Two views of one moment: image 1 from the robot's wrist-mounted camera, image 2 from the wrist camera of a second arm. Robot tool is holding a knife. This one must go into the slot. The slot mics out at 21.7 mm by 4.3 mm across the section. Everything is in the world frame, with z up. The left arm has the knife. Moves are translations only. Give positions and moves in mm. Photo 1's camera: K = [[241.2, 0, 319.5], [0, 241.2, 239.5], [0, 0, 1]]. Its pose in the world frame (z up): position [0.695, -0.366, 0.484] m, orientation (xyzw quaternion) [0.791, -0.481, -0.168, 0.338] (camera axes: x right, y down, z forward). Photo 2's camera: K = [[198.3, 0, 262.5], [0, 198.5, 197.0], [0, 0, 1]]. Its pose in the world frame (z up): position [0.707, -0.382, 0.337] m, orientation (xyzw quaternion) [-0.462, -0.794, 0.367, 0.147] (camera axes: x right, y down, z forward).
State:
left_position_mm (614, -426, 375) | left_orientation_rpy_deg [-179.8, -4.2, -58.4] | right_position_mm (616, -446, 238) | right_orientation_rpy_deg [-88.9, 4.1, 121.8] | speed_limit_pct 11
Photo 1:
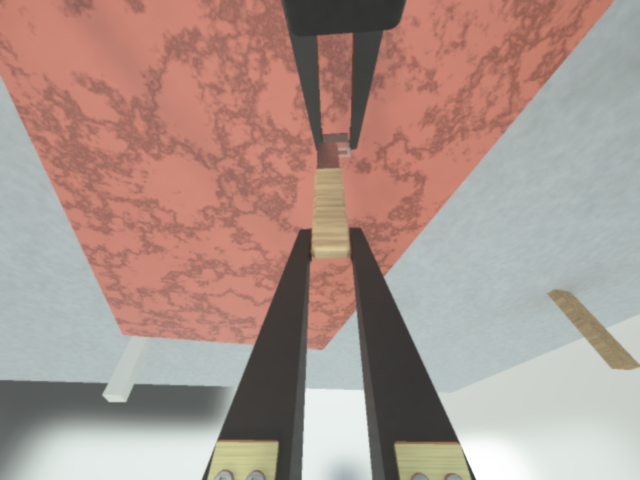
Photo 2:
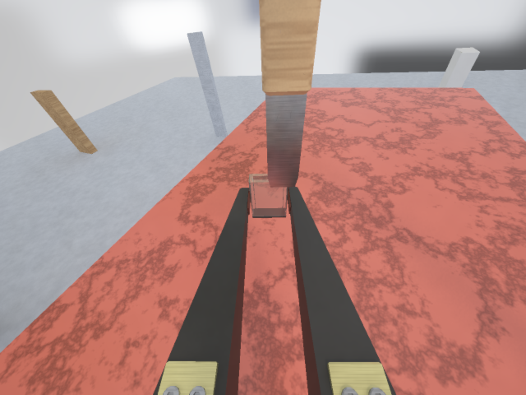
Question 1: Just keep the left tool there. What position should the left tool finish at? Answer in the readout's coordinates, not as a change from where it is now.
(614, -426, 375)

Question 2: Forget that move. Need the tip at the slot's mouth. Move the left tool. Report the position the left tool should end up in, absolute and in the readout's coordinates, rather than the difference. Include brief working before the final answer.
Now at (614, -426, 375)
Move by (-4, -13, 0)
x: 614 - 4 = 610
y: -426 - 13 = -439
z: 375 + 0 = 375
Final answer: (610, -439, 375)

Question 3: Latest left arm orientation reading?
[-179.8, -4.2, -58.4]
